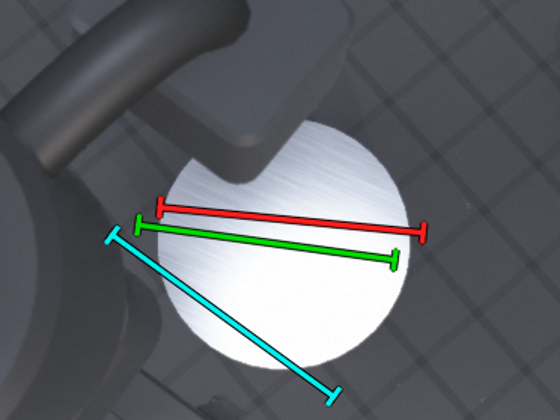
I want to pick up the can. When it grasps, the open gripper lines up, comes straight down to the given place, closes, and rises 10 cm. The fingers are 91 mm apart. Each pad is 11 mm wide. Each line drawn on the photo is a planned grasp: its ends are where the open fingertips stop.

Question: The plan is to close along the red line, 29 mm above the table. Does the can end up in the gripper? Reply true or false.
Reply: true
